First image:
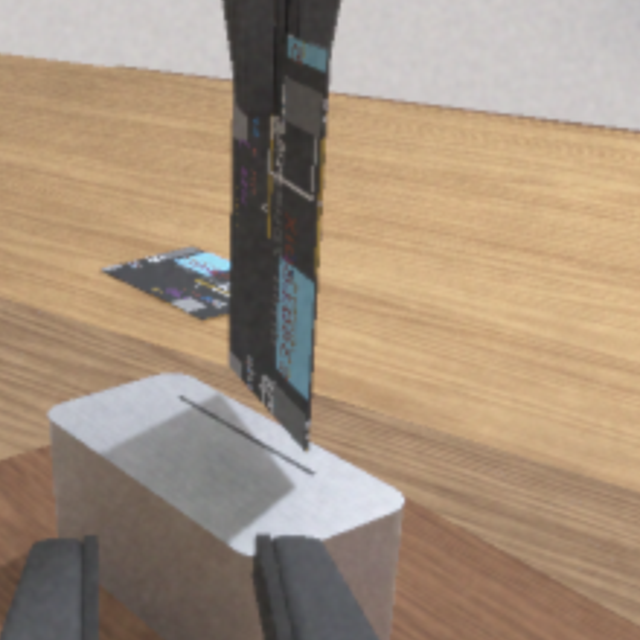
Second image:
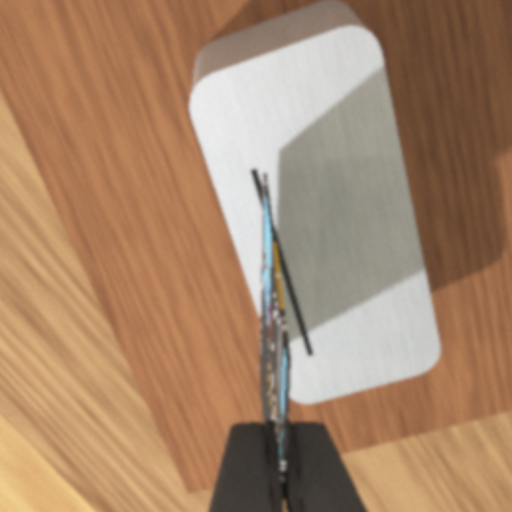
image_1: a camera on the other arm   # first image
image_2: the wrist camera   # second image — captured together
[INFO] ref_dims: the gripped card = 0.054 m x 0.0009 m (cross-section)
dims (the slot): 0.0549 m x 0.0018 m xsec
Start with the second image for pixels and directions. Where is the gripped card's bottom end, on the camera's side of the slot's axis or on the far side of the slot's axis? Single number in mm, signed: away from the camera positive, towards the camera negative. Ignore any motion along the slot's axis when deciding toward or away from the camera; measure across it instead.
-1.2
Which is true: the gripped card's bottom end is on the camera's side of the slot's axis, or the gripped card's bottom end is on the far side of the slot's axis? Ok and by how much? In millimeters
1.2 mm to the camera's side
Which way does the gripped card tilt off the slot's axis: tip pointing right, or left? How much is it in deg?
0°
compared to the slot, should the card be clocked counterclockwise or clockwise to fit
counterclockwise
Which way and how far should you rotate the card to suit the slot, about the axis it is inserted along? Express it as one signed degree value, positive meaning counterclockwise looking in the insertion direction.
+18°
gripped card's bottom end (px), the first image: [265, 406]
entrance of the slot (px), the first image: [242, 432]
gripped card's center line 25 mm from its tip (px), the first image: [268, 309]
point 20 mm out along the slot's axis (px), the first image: [243, 358]
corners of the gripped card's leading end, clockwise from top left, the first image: [229, 367], [233, 367], [306, 450], [302, 450]
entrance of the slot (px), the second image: [284, 269]
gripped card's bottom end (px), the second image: [262, 278]
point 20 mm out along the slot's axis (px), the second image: [289, 303]
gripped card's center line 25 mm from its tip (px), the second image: [267, 325]
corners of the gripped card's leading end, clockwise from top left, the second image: [263, 178], [266, 178], [262, 365], [259, 365]
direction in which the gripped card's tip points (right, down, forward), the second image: [0.01, -0.58, 0.81]
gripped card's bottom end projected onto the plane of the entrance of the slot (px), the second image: [261, 268]
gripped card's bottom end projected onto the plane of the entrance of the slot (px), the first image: [264, 430]
